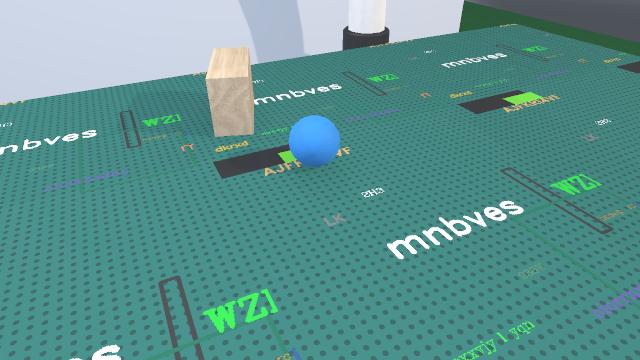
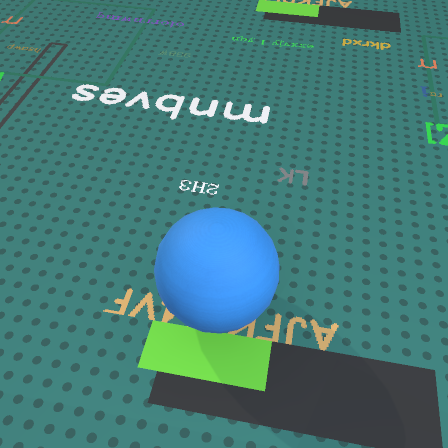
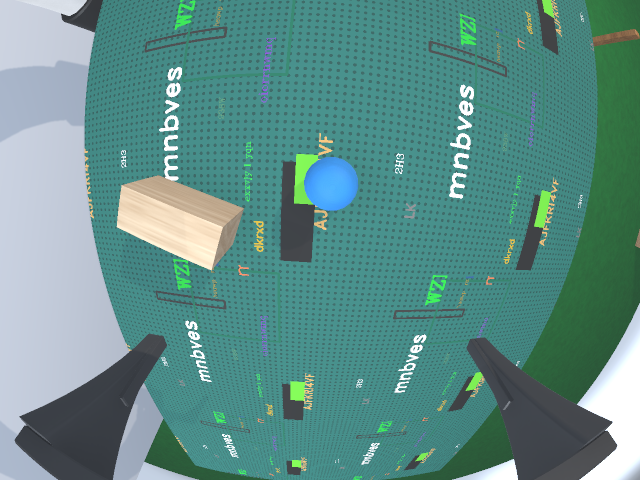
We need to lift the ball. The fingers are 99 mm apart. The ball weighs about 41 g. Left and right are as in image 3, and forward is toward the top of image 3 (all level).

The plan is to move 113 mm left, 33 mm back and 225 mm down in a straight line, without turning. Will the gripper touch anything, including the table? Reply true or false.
true
